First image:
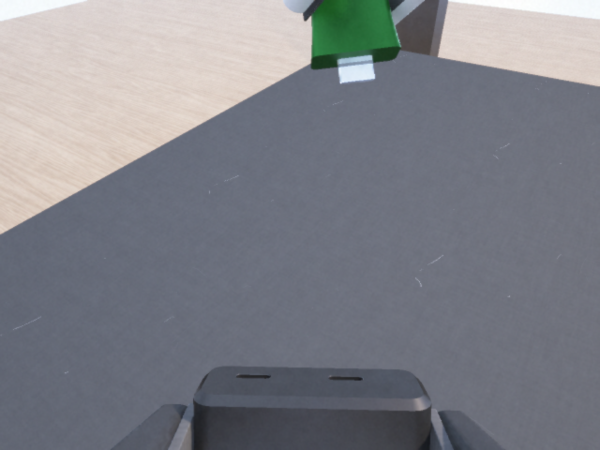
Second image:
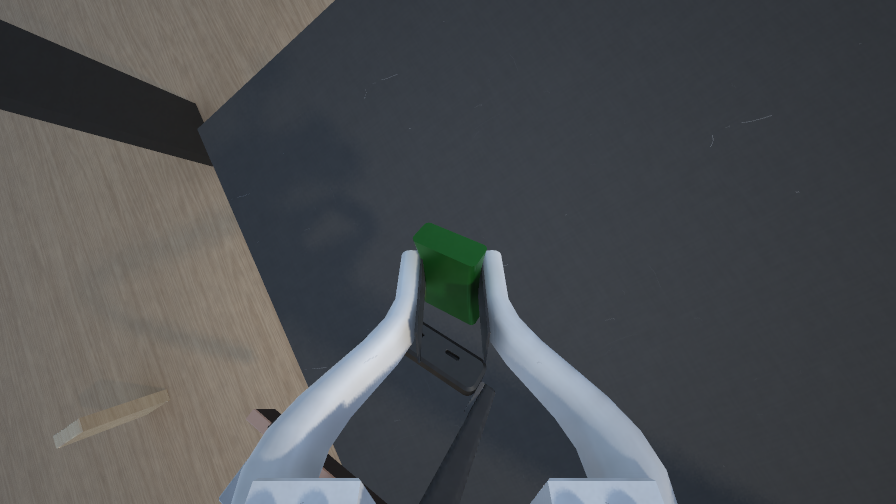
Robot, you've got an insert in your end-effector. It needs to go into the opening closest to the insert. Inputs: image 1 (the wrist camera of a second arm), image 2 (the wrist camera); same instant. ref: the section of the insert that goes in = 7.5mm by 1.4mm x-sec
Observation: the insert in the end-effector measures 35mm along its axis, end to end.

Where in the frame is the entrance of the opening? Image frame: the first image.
(345, 377)
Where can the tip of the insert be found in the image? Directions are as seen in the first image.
(357, 81)
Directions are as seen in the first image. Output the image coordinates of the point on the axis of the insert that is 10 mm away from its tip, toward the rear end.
(351, 35)
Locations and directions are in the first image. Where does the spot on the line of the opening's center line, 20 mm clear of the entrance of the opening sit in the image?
(347, 294)
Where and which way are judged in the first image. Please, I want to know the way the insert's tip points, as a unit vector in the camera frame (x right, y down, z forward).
[0.12, 0.99, -0.01]
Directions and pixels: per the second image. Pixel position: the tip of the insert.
(453, 311)
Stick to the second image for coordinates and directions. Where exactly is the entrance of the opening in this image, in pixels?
(452, 355)
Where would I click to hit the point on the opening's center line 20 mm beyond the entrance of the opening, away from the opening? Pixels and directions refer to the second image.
(452, 343)
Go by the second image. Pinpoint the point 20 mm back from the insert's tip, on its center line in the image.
(451, 276)
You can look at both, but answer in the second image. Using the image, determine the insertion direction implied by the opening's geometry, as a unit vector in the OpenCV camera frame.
[0.00, 0.51, 0.86]
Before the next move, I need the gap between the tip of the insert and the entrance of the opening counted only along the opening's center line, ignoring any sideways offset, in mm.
67
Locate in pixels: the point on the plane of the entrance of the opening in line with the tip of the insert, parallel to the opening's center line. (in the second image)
(451, 360)
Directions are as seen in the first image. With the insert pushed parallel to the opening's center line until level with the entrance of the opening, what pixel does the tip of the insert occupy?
(351, 382)
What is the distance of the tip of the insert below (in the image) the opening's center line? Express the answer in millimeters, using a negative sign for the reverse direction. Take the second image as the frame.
3
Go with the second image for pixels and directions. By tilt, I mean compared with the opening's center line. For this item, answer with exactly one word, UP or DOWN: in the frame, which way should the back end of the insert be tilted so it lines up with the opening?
DOWN
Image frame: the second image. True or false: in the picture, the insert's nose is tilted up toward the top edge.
False
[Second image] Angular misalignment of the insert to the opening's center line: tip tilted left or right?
Right
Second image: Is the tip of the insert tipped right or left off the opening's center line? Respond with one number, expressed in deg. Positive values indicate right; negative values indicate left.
3
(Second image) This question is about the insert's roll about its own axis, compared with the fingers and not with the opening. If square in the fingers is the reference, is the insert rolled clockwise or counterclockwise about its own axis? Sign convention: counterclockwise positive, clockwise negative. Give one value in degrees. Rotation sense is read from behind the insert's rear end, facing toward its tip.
-32
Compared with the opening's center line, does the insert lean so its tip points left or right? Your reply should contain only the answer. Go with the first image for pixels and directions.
Right
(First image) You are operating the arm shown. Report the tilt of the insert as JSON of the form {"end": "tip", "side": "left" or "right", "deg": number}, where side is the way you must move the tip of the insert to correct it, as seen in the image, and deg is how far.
{"end": "tip", "side": "left", "deg": 8}
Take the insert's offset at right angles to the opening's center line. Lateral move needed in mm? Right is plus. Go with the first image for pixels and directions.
-1 mm
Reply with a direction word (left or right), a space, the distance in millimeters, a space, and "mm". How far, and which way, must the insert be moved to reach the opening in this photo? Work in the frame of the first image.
left 1 mm
